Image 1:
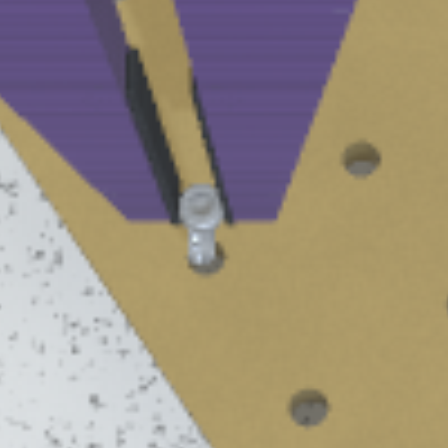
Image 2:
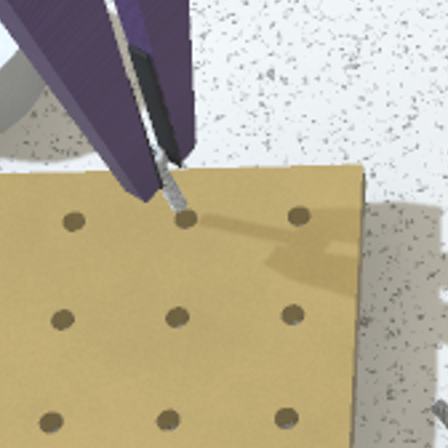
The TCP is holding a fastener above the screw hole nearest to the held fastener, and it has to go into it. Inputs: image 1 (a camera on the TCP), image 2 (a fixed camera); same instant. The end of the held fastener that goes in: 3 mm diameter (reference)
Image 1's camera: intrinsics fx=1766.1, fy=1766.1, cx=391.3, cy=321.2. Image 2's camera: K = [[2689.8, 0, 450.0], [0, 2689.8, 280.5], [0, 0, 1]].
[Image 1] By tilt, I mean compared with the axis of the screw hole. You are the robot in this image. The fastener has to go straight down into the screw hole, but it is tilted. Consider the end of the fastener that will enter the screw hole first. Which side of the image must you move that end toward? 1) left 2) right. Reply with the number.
2
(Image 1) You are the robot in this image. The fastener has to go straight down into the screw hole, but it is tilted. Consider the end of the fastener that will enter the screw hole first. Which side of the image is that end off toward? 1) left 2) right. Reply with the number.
1
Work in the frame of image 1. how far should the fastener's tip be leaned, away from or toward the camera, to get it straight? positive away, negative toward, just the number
-4.8°
